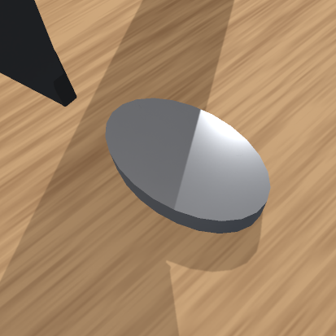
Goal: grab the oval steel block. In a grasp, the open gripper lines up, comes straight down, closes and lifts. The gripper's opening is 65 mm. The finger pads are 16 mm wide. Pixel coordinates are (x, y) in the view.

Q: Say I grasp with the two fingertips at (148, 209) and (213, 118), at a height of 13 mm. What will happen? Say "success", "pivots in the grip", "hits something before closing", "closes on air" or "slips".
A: success
